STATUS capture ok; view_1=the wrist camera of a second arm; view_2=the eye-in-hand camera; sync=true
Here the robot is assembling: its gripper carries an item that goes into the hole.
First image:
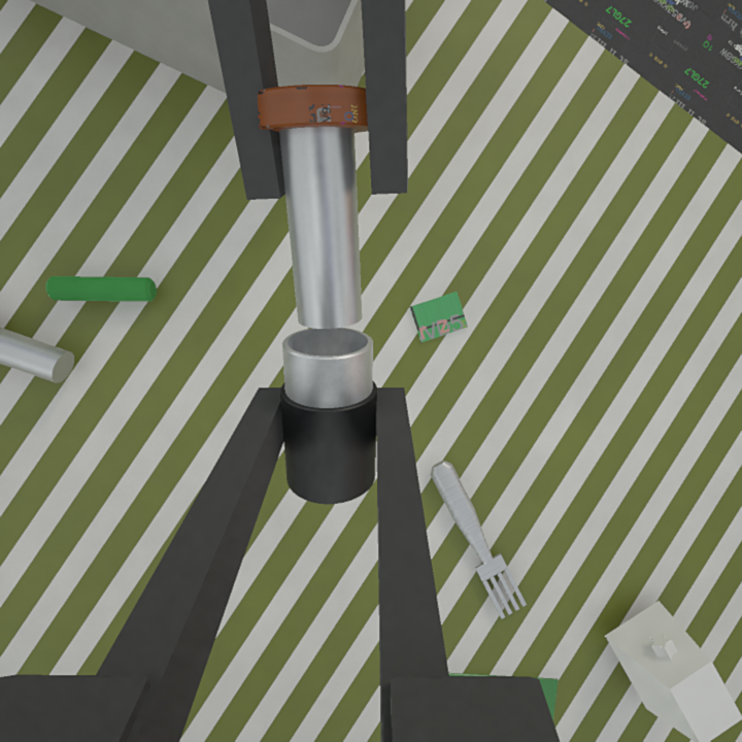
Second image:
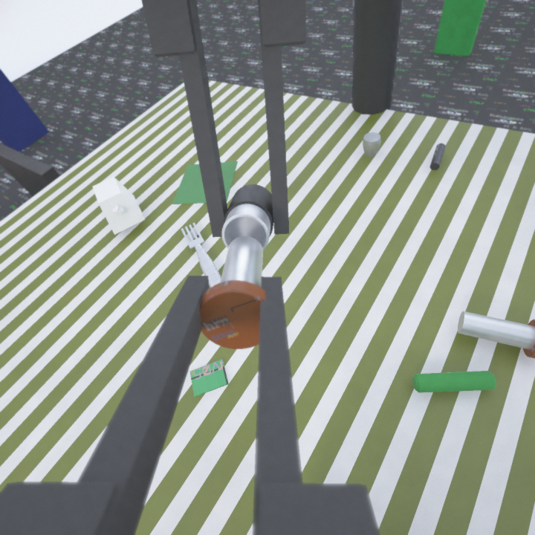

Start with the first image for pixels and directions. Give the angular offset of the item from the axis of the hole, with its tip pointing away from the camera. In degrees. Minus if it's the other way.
-1

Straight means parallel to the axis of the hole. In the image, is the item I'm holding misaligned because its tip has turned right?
Yes

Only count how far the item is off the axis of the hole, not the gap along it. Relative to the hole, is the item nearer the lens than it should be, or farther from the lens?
Farther
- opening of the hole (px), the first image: (327, 340)
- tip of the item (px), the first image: (330, 318)
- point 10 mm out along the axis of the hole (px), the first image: (327, 306)
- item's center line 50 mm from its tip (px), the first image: (316, 127)
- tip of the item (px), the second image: (245, 251)
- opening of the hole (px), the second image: (245, 236)
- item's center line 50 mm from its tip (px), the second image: (237, 311)
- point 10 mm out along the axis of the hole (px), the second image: (243, 244)
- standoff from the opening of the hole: 0.43 cm
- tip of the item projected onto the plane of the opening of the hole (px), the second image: (246, 248)
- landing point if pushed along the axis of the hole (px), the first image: (330, 332)

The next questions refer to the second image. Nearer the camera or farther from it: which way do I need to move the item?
Nearer the camera.

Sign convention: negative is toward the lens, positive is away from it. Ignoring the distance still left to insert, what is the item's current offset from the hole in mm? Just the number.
6.8
